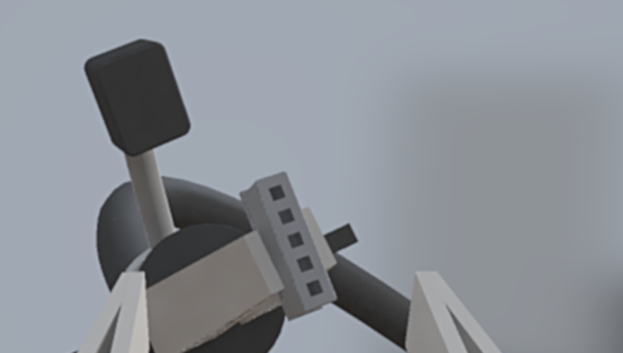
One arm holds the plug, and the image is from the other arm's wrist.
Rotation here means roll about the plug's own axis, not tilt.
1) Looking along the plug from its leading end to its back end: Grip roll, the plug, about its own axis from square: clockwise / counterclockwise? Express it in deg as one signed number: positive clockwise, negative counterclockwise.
5

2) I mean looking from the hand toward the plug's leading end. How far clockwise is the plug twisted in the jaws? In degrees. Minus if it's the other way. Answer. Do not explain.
-5

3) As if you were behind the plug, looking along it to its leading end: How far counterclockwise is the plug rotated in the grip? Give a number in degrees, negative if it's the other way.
5

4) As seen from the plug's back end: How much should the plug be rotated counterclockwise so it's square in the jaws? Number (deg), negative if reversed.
-5
